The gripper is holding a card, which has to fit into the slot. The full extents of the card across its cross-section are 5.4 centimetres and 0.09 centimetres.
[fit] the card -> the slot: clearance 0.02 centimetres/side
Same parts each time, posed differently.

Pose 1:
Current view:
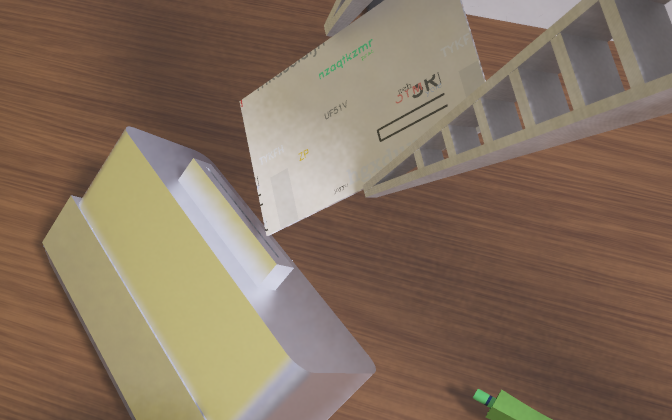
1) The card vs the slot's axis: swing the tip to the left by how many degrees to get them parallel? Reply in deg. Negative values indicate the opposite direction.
-18.9
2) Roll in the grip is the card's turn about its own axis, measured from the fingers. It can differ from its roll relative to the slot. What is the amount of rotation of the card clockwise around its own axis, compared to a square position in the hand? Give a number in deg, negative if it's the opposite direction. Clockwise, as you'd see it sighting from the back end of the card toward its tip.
0.0
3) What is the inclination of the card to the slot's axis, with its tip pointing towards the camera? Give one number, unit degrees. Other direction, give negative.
-22.0
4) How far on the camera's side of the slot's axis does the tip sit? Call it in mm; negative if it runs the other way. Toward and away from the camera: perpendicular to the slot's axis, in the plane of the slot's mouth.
6.4
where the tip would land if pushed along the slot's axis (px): [225, 204]

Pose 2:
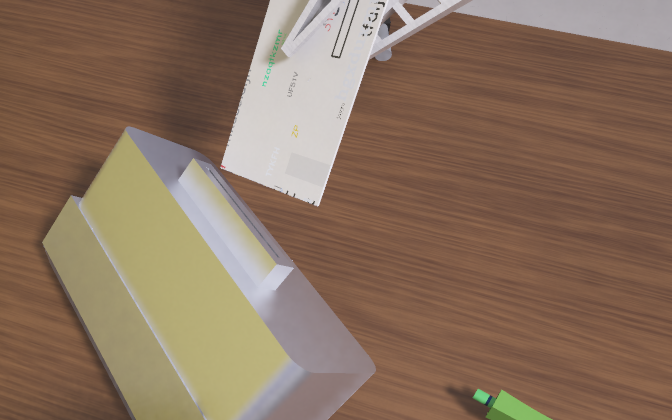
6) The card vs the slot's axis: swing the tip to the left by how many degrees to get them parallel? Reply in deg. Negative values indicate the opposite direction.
20.0
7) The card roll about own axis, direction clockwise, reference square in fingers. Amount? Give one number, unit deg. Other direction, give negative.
30.3
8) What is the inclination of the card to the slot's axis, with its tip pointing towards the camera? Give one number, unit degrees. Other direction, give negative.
10.7
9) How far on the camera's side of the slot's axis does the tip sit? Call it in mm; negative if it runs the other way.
-7.5
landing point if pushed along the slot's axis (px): [248, 208]

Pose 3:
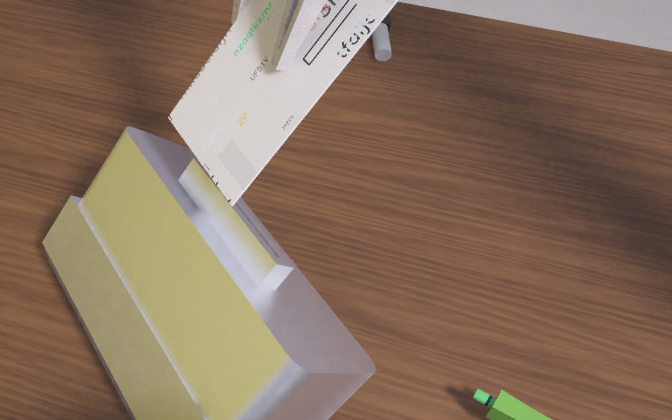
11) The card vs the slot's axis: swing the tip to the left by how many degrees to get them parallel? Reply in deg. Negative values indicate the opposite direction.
-1.9
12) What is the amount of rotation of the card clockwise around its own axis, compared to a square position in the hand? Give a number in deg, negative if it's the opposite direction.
-7.5
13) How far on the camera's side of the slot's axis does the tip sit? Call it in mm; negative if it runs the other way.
5.2
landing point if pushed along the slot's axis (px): [187, 175]

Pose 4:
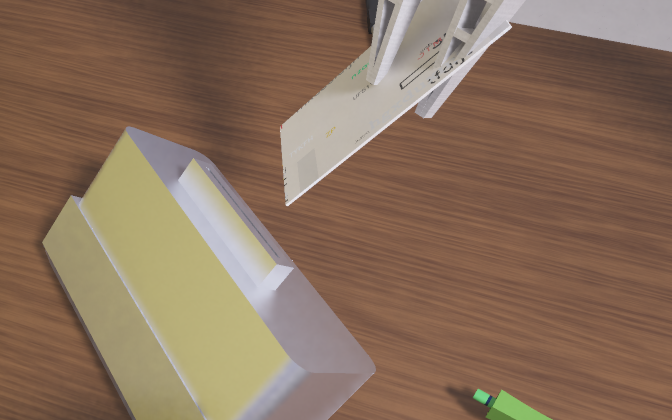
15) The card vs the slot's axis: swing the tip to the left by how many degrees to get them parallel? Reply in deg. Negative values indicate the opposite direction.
-11.8
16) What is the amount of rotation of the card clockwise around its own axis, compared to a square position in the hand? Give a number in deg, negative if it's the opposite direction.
29.0
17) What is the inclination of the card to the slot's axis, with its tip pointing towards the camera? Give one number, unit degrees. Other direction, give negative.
-7.5
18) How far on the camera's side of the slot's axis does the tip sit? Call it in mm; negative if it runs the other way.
-2.5
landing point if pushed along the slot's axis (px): [246, 211]
